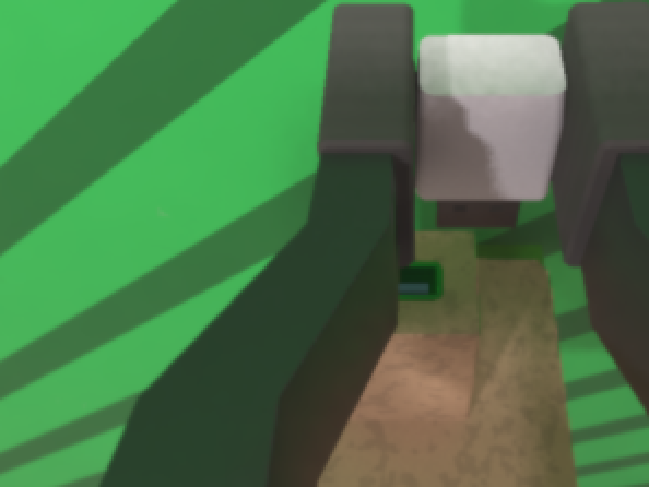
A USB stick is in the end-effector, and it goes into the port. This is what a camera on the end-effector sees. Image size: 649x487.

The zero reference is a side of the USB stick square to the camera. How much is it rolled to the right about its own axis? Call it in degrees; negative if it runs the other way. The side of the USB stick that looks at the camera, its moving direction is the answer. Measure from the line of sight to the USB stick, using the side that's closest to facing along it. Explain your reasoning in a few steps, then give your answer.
Across its leading end, its midline runs from (435, 215) to (515, 215)
Square to the camera, that would run from (436, 210) to (515, 220)
So it's rolled about 8° to the right
So: 8

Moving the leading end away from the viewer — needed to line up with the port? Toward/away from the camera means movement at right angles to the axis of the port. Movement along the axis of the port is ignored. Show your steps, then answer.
Leading end at (475, 215), port at (399, 280)
Gap along the axis ≈ 17.9 mm
Pushed straight in, it lands at (470, 270)
Its miss has a component of 12.3 px away from the viewer
Scale that way ≈ 5.56 px/mm
Offset = 12.3 / 5.56 = 2.2 mm
So: No

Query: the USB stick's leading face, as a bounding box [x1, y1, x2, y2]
[435, 202, 516, 228]

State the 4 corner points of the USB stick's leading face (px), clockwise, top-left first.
(435, 202), (513, 202), (516, 228), (436, 228)

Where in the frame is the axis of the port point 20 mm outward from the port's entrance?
(395, 219)
